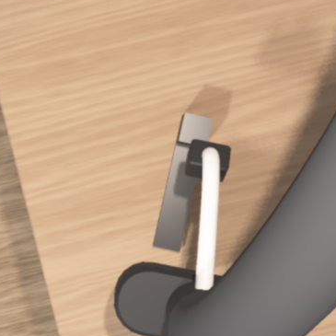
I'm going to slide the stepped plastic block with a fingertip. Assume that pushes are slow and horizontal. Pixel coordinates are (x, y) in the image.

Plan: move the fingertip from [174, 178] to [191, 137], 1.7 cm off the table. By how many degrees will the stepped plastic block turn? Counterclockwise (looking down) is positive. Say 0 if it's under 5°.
0
